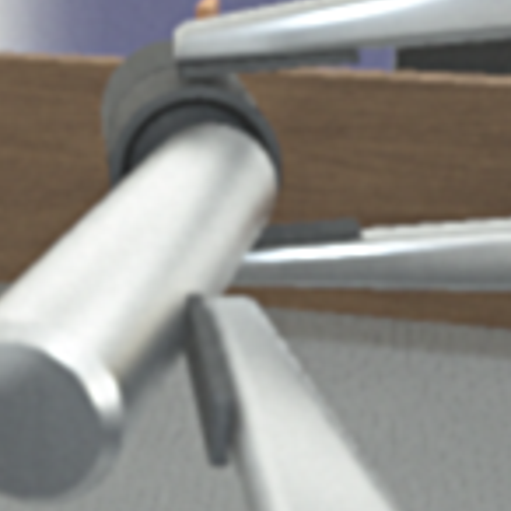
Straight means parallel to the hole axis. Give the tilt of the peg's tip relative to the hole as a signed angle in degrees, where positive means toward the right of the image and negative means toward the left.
+18°
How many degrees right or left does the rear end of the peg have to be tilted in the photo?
18° right.
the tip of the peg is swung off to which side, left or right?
right
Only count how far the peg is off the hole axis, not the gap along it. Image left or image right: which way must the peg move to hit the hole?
Image left
